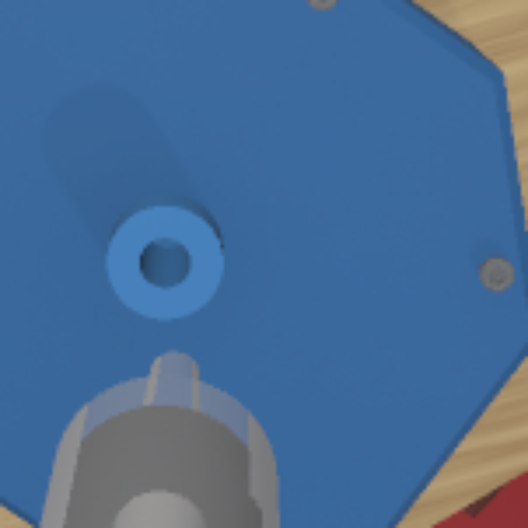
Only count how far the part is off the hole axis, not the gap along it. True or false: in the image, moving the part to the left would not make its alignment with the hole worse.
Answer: True

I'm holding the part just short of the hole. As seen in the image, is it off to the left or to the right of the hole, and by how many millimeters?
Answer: To the right, 1.8 mm

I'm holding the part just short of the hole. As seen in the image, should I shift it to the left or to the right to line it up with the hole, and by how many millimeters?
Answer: To the left, 1.8 mm

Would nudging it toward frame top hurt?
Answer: Yes

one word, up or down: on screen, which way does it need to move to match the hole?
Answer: down

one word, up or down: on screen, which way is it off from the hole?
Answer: up

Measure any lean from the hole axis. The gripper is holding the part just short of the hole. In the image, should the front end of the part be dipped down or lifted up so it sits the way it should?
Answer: down

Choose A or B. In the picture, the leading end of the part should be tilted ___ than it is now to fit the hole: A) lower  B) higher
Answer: A
